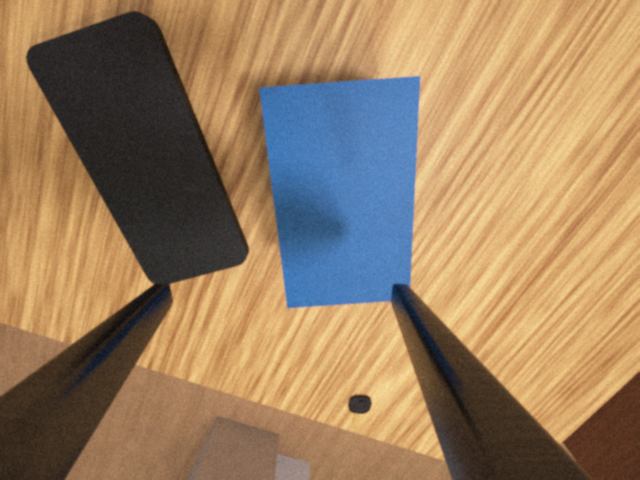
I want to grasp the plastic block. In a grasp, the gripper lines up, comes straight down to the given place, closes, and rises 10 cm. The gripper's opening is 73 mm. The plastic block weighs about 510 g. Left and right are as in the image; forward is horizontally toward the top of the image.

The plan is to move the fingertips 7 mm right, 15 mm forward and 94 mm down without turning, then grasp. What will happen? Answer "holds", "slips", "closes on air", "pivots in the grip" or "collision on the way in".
collision on the way in

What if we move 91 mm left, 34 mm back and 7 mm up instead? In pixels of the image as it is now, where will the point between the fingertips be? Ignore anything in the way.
(22, 392)

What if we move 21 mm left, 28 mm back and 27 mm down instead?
(242, 316)
